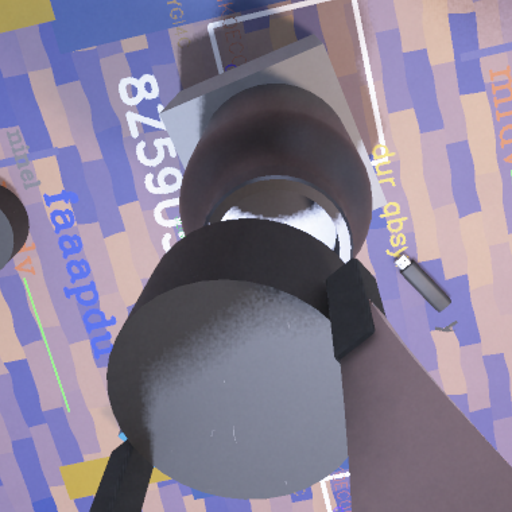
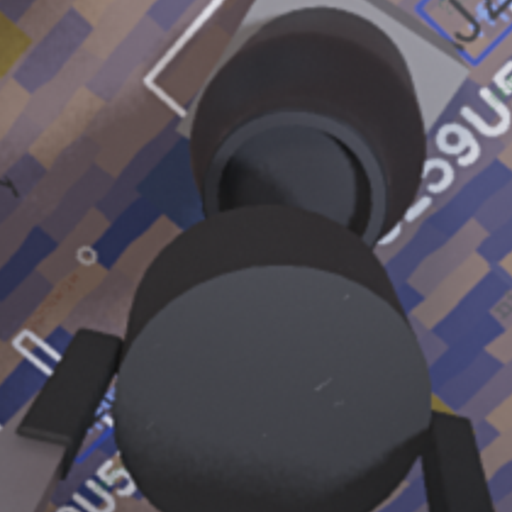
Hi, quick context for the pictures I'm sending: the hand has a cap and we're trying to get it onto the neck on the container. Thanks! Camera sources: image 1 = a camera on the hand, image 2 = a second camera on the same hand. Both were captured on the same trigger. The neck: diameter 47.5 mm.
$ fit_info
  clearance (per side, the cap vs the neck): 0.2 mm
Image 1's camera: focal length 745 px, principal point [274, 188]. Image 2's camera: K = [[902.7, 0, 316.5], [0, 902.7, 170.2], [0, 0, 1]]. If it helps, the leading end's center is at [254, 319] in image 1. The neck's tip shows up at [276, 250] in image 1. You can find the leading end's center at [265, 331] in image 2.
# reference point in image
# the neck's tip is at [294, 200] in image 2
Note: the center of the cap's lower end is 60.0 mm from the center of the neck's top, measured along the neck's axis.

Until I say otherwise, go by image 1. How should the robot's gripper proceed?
Swing the cap's rear end 6.4 degrees to the right and 6.9 degrees toward the viewer, pivoting on its leading end. Shift the cap 5 mm to the right and 5 mm away from the viewer. Then guide it straight on.

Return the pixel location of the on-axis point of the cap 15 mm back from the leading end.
[245, 357]

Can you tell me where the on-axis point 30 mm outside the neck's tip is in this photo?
[277, 288]

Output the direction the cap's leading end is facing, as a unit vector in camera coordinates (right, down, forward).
[0.11, -0.37, 0.92]

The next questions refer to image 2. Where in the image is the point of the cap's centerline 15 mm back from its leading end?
[270, 372]

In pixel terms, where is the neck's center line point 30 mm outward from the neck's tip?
[284, 242]

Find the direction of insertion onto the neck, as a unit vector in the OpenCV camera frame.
[0.05, -0.27, 0.96]

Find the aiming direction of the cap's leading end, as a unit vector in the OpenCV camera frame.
[-0.11, -0.29, 0.95]

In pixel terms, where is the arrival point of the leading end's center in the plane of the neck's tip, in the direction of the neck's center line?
[291, 227]

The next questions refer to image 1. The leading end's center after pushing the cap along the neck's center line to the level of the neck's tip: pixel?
[259, 236]

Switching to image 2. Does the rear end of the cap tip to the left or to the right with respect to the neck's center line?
Right

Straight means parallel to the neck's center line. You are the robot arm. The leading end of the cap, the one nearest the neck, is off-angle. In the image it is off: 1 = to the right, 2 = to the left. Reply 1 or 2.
2
